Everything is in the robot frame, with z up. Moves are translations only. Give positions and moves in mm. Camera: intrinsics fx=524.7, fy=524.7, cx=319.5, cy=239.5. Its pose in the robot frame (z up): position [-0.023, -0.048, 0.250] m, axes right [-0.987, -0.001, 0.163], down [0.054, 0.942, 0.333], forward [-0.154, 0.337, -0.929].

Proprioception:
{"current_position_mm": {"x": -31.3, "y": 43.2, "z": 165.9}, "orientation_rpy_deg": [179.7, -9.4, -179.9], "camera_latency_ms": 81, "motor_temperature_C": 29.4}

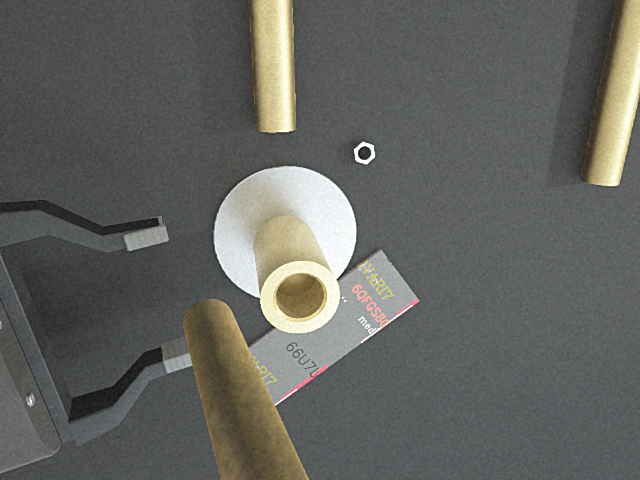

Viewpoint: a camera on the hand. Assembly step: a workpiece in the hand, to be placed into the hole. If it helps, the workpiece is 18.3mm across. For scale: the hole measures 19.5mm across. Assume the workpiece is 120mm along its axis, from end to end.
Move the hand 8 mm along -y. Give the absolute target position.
{"x": -31.3, "y": 35.2, "z": 165.9}

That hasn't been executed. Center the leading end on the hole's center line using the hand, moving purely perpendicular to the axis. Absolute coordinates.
{"x": -66.8, "y": 41.7, "z": 165.9}

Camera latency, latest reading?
81 ms
